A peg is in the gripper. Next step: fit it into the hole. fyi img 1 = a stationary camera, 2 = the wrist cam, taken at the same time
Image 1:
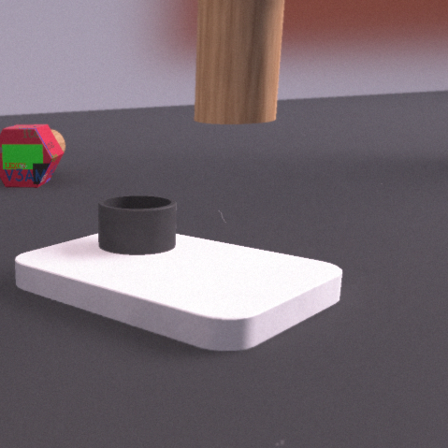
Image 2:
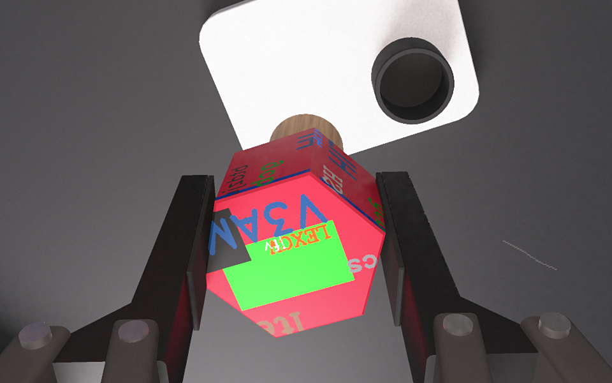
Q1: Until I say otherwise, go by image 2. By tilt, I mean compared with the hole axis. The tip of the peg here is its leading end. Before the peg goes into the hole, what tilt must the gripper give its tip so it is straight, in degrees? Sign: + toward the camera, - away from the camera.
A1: +2°

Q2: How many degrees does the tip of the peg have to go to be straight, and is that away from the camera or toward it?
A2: 2°, toward the camera

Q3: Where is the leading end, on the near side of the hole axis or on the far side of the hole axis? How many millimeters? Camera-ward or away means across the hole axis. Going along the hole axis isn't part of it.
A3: Far side, 2.4 mm

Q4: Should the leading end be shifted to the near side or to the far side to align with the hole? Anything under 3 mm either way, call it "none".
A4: none

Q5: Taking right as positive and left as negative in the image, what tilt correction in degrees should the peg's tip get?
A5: -2°

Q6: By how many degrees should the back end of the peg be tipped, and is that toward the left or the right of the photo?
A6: 2°, toward the right.
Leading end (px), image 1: (234, 119)
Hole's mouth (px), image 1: (137, 202)
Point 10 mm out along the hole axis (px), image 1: (137, 172)
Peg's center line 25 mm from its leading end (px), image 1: (239, 24)
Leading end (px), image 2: (305, 149)
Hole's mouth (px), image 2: (414, 87)
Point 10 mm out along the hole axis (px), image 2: (419, 96)
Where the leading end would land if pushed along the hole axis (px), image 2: (306, 118)
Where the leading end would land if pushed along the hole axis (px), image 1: (229, 217)

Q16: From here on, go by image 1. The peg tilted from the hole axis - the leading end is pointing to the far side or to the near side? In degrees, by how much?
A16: Far side, 2°

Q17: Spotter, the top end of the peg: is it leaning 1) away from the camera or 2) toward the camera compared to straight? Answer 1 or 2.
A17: 2
